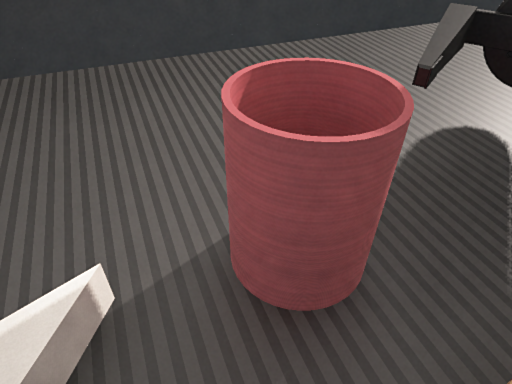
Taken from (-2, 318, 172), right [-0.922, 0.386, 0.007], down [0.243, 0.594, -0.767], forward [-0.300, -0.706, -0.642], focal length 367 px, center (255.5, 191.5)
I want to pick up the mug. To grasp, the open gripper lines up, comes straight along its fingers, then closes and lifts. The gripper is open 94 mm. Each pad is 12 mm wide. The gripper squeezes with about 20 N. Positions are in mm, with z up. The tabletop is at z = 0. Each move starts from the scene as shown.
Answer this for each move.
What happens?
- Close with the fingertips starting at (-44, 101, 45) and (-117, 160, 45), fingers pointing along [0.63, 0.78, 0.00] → A finger hits the mug on the way in.
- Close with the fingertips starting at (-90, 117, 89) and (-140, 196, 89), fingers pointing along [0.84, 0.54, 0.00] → It's held firmly, and lifts cleanly.
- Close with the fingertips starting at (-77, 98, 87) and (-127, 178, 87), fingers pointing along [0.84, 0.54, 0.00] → It's held firmly, and lifts cleanly.
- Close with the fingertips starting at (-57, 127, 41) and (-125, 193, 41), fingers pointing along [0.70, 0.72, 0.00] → It's held firmly, and lifts cleanly.
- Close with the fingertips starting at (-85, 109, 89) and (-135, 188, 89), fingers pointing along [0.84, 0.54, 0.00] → It's held firmly, and lifts cleanly.
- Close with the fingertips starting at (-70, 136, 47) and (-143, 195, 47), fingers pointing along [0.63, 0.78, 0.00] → It's held firmly, and lifts cleanly.
